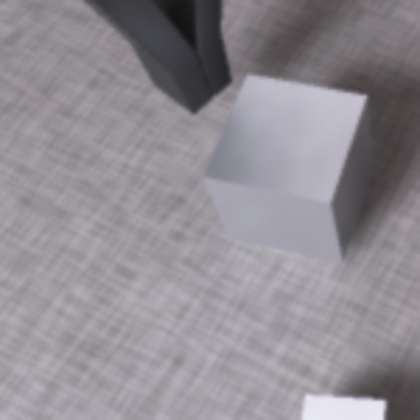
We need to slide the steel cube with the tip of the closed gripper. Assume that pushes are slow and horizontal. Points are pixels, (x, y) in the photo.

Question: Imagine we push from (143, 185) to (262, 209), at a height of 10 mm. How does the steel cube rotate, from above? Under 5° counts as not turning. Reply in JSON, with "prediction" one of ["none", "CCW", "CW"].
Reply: {"prediction": "CCW"}
